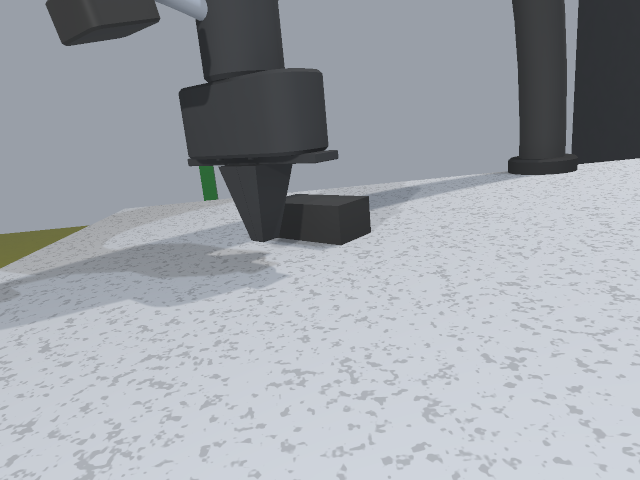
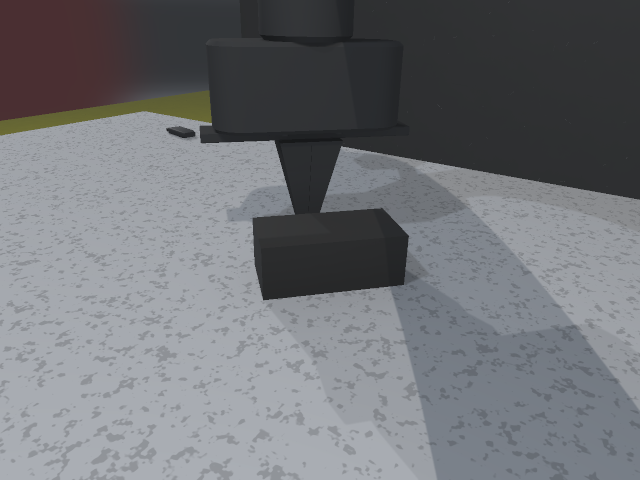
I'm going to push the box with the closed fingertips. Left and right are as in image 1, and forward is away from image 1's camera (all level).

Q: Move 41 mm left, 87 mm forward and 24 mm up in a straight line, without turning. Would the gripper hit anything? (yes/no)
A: no
